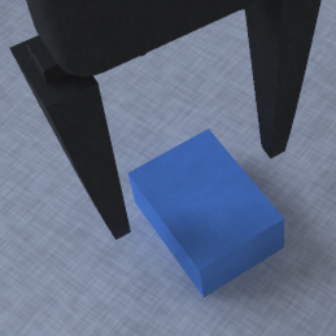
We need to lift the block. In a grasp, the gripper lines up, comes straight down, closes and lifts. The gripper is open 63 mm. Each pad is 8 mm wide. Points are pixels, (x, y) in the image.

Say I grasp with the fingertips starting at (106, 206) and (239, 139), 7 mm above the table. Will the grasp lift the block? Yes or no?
Yes
